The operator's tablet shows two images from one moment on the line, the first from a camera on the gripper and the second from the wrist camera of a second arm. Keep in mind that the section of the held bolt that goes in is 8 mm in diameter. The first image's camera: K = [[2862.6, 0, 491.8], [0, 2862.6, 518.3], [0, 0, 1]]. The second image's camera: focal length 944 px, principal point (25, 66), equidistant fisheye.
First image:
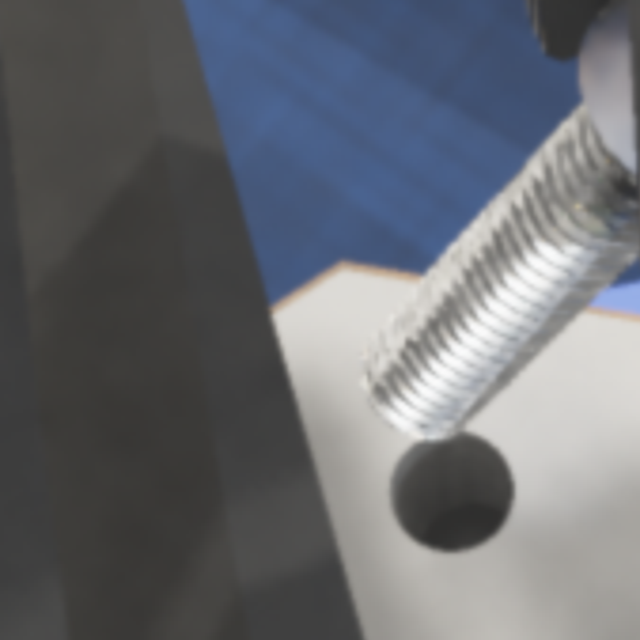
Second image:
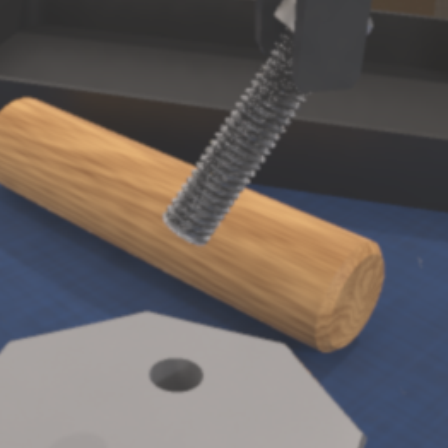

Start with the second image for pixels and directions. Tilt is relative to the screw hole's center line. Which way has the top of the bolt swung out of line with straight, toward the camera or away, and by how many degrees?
Away from the camera, 10°
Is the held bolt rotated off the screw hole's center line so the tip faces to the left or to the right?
left
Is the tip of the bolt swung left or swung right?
It's swung left.
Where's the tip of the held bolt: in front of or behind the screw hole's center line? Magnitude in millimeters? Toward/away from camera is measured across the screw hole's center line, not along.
0.3 mm behind
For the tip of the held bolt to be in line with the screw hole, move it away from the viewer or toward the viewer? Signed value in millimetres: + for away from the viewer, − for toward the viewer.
-0.3
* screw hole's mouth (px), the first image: (451, 491)
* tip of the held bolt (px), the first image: (416, 383)
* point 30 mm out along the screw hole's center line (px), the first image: (415, 375)
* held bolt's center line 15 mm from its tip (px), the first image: (528, 266)
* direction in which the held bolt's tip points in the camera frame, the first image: [-0.44, 0.40, 0.81]
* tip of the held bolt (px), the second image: (183, 229)
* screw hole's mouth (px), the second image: (176, 374)
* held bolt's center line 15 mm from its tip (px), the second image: (241, 145)
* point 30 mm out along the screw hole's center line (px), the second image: (185, 213)
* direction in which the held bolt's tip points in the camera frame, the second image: [-0.49, 0.83, 0.26]
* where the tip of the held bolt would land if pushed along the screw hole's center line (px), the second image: (175, 373)
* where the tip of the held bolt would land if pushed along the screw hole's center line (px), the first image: (449, 486)
